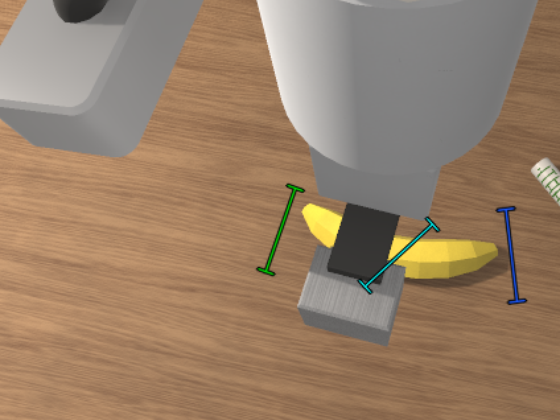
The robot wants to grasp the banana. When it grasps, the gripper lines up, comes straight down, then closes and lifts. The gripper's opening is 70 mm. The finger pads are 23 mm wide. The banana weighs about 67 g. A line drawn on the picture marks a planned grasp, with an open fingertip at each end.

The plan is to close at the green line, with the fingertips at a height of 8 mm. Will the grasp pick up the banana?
No.
